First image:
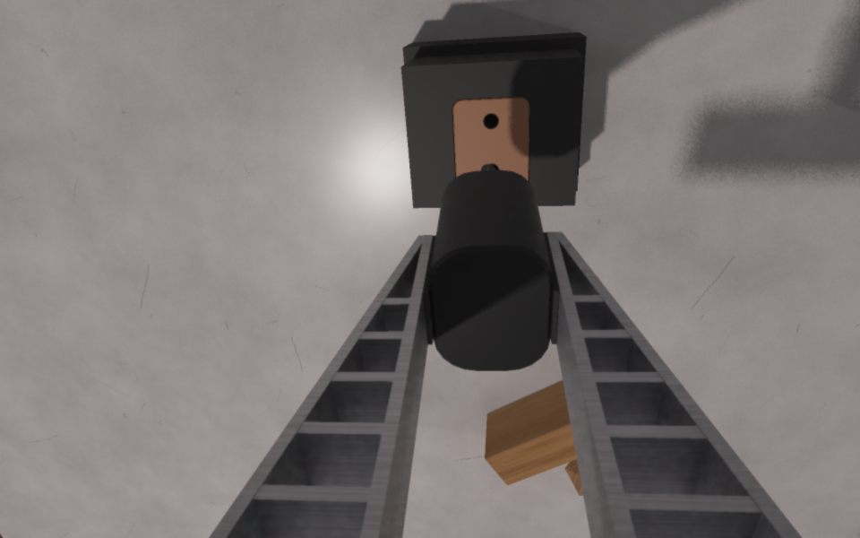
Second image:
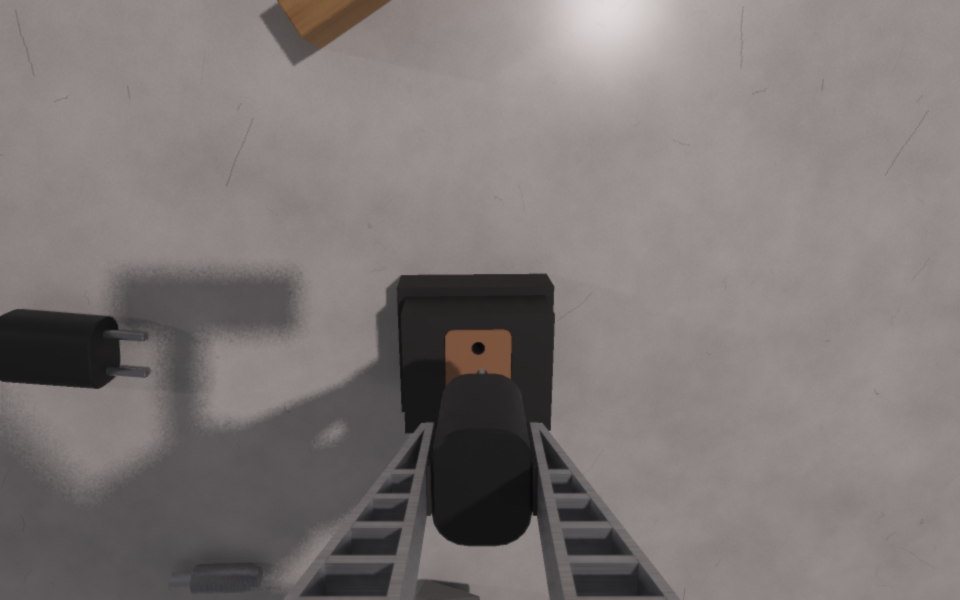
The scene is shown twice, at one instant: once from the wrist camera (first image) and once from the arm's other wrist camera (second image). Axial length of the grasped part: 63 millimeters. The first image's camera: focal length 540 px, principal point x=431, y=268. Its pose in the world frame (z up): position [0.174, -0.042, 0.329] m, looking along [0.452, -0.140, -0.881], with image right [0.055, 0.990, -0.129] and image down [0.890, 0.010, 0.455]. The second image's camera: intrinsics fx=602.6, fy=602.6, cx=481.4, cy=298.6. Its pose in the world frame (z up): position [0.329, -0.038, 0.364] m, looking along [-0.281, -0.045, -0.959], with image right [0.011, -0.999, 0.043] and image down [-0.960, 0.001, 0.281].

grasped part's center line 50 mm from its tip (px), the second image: x=481, y=466
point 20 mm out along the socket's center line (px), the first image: x=489, y=161
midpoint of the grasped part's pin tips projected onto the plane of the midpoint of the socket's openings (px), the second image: x=477, y=356
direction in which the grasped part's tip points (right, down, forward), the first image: [0.08, -0.52, 0.85]
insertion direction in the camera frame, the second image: [-0.04, -0.28, 0.96]
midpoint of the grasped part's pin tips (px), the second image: x=481, y=399
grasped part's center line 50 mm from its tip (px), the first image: x=490, y=283
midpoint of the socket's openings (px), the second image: x=478, y=369
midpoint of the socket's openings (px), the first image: x=491, y=146
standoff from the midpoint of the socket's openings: 0.0416 m
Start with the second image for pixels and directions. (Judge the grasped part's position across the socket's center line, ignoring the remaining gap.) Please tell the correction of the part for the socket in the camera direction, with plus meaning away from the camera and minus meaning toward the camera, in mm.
+5.8 mm
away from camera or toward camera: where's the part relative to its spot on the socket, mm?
toward camera, 5.8 mm
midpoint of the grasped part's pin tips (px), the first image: x=488, y=198
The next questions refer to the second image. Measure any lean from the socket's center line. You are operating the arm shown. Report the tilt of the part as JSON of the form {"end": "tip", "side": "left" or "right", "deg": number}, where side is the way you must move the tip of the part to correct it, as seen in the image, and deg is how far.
{"end": "tip", "side": "left", "deg": 2}
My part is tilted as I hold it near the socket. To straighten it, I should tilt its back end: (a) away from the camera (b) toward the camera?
a
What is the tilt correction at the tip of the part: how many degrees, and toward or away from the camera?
4° toward the camera
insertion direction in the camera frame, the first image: [0.13, -0.45, 0.88]
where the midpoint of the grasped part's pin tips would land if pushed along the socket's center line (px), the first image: x=492, y=161
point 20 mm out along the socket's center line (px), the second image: x=480, y=388
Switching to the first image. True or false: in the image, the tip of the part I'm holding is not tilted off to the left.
False
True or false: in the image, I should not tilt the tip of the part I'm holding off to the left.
True
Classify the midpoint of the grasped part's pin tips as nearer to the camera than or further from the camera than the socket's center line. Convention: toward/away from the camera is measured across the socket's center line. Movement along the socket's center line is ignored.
further
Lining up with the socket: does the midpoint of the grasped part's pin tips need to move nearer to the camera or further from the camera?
nearer
